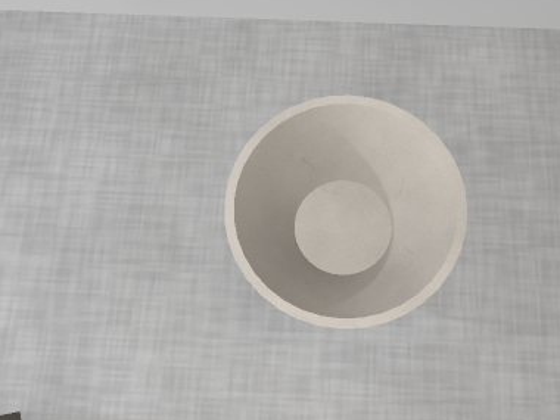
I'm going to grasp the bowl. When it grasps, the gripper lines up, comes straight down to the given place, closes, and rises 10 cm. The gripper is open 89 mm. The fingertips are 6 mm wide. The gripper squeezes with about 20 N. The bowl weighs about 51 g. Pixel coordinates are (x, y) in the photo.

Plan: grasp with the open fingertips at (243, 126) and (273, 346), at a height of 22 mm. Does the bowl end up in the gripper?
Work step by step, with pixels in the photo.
Way in: clear.
The fingers overlap it by 12 mm from their tips.
They meet a corner or a slope.
That's too steep for friction to hold.
Answer: No
